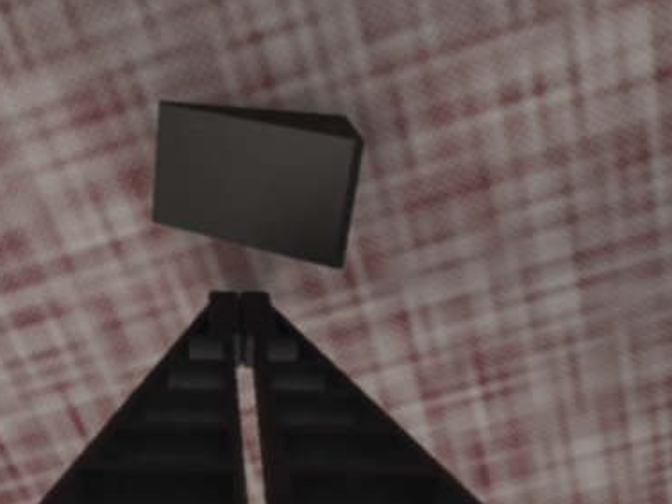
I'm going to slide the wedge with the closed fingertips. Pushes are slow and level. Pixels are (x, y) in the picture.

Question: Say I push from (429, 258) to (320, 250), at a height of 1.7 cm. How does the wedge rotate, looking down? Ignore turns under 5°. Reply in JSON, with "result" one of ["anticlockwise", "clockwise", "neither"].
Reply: {"result": "clockwise"}
